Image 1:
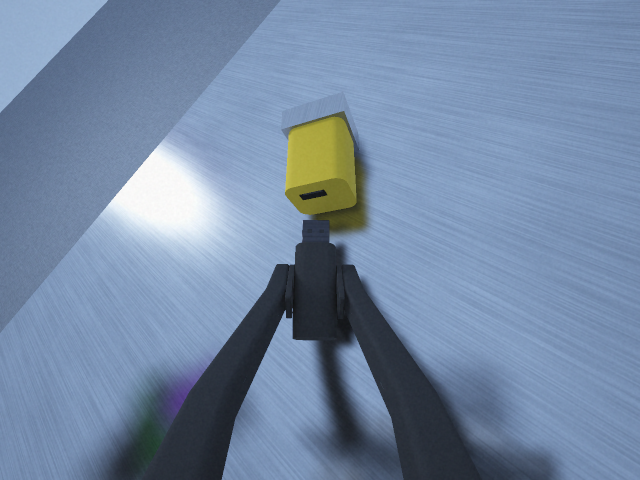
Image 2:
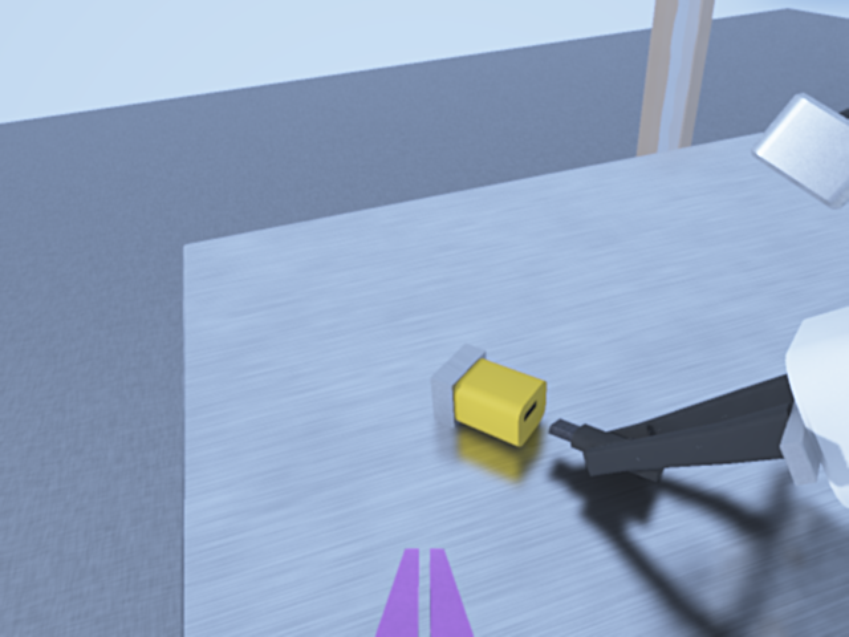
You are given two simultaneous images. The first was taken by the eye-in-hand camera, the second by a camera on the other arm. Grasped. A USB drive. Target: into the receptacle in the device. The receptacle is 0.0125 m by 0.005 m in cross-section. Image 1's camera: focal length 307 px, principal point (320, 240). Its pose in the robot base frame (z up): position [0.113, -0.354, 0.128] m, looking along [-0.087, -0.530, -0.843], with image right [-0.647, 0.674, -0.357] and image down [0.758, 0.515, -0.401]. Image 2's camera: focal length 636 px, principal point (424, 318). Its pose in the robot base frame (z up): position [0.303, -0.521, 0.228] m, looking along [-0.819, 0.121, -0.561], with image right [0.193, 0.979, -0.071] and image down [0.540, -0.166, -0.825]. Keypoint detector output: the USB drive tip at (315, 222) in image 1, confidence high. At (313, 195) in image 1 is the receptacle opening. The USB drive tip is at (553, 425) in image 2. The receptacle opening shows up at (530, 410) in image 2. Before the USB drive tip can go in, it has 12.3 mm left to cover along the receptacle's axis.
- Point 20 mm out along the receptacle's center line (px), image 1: (312, 233)
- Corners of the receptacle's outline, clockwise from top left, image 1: (298, 194), (324, 189), (327, 195), (303, 200)
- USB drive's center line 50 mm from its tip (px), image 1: (314, 336)
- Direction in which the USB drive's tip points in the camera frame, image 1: [0.00, -0.90, 0.43]
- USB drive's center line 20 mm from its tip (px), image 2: (594, 441)
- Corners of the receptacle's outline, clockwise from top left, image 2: (536, 399), (536, 407), (524, 422), (524, 414)
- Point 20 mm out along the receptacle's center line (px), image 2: (569, 425)
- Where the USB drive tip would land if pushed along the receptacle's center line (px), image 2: (530, 416)
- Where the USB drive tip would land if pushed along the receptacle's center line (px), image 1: (316, 199)
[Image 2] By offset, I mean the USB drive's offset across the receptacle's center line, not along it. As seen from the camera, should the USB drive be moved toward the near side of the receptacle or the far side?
near
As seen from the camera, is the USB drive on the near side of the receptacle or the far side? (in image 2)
far
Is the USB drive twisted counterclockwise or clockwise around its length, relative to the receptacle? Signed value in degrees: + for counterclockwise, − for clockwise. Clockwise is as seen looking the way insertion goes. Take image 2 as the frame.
-22
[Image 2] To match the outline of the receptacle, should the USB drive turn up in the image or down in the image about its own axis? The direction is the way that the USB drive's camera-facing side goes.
Down
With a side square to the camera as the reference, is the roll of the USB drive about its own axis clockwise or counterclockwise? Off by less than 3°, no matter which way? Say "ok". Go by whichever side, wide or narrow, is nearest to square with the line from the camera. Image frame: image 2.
Counterclockwise
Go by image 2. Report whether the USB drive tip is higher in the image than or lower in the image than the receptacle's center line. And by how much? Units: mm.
Lower, 3 mm
